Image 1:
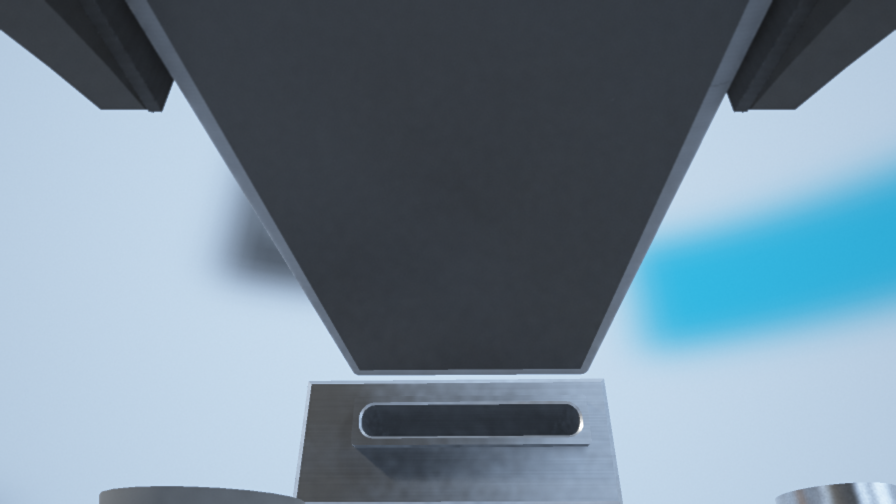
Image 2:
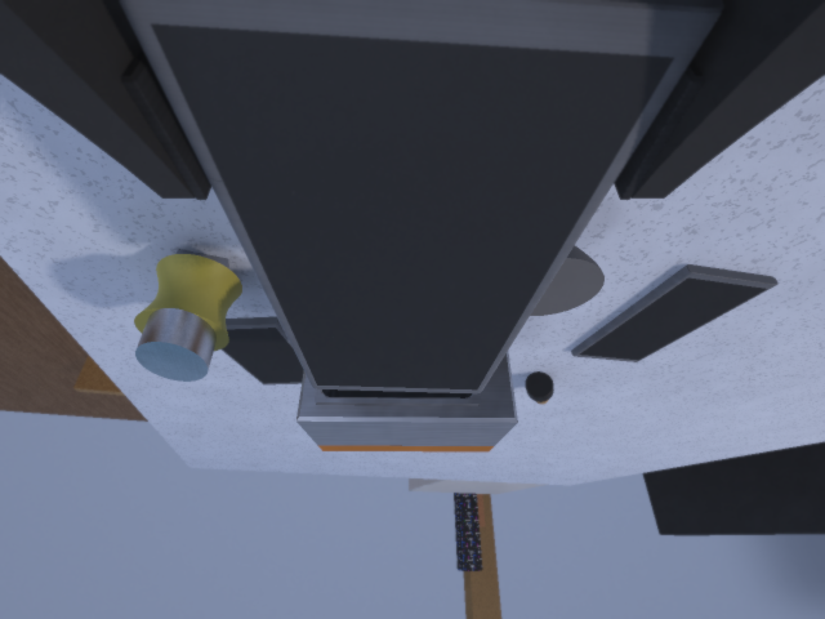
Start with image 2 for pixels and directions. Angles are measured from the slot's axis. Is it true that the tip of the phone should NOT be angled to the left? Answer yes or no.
yes

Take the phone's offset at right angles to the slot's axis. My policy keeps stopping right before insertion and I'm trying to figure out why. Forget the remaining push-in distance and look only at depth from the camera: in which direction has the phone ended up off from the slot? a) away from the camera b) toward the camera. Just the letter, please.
b

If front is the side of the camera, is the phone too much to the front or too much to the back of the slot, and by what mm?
Too much to the front, 8.5 mm.
